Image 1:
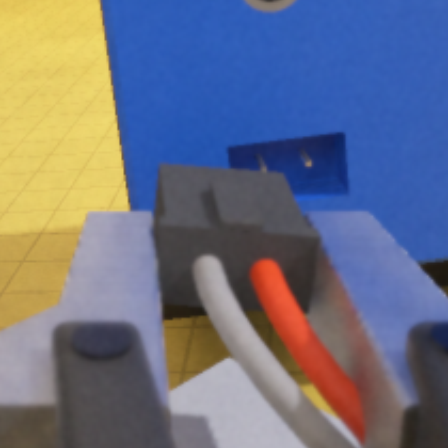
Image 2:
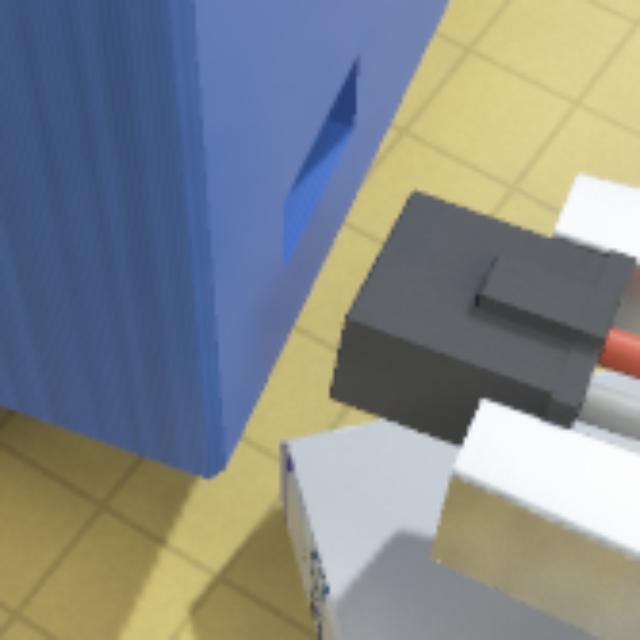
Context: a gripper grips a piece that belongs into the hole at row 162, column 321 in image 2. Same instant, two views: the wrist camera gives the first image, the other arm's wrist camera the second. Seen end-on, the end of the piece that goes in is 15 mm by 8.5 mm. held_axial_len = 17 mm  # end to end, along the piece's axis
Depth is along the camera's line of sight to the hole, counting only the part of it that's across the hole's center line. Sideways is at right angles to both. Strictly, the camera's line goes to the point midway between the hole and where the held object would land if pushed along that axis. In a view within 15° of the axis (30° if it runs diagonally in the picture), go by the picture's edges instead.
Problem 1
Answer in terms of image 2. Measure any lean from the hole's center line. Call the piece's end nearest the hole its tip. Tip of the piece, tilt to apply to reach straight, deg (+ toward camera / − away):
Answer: -2°
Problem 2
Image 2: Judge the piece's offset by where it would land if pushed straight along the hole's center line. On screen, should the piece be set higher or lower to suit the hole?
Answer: higher
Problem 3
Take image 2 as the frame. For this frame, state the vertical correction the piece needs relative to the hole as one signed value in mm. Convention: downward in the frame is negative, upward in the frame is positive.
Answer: +8.0 mm
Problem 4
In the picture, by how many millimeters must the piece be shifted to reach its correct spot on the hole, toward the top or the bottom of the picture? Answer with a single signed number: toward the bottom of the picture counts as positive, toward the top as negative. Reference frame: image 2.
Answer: -8.0 mm
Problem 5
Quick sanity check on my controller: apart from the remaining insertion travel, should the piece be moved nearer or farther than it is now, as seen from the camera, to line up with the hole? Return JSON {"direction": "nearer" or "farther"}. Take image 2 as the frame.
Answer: {"direction": "farther"}
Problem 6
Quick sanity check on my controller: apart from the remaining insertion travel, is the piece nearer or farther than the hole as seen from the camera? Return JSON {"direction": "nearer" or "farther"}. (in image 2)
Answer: {"direction": "nearer"}
